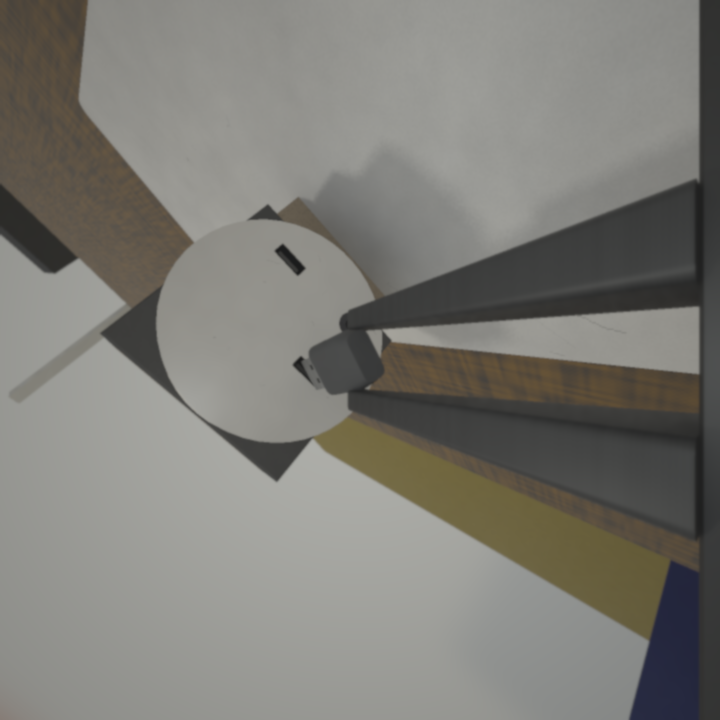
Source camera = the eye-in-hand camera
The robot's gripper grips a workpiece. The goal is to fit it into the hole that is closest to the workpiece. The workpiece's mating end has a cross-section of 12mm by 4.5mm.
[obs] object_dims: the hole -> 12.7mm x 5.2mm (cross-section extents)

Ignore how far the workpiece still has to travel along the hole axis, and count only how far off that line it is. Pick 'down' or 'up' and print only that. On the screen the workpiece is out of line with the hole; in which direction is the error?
down

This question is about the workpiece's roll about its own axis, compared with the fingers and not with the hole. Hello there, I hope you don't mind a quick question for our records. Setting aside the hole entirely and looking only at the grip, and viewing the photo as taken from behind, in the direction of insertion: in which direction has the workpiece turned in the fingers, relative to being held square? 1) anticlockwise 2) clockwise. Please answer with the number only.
1

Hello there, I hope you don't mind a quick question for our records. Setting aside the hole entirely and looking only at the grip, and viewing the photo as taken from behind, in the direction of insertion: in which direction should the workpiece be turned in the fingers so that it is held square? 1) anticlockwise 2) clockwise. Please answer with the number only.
2

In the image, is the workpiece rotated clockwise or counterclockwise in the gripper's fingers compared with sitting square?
counterclockwise

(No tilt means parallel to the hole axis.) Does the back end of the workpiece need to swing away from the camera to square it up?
No

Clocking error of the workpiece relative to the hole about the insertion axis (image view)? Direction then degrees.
CW 18.8 deg

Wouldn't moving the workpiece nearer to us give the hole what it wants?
Yes

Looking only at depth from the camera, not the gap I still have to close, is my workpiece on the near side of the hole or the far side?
It's on the far side.

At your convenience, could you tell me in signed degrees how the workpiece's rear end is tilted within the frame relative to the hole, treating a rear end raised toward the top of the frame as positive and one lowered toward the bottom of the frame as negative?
+2.1°

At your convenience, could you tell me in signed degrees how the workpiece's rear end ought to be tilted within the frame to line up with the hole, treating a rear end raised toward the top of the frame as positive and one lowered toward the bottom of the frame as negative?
-2.1°

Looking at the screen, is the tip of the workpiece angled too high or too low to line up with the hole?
Too low
